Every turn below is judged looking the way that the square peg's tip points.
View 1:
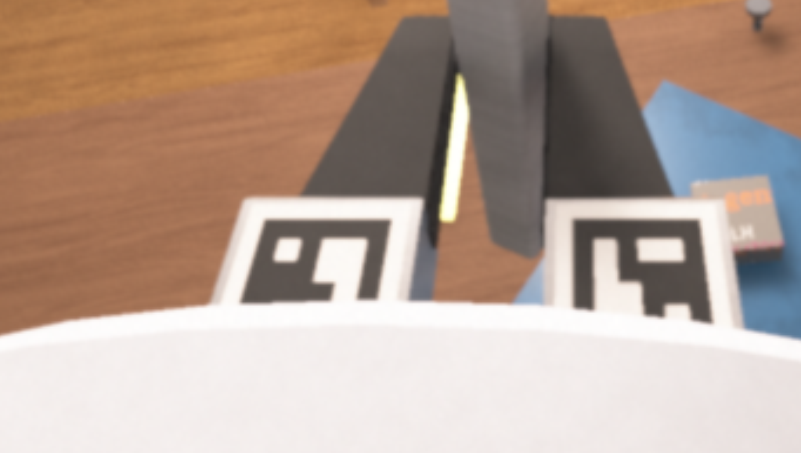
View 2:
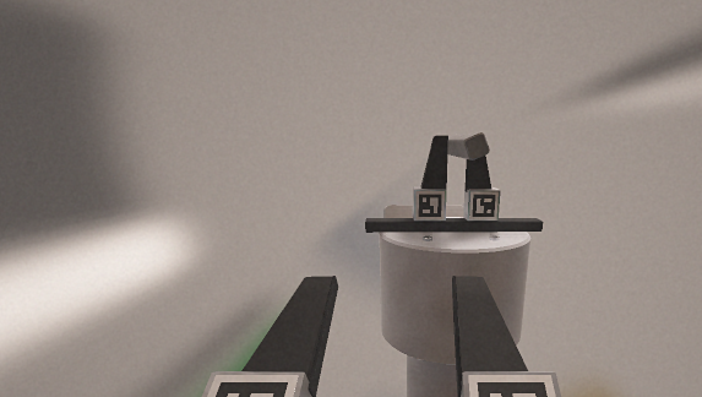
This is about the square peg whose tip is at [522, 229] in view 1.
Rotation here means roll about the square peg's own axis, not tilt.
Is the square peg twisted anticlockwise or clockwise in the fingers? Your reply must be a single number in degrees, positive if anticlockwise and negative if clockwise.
-23
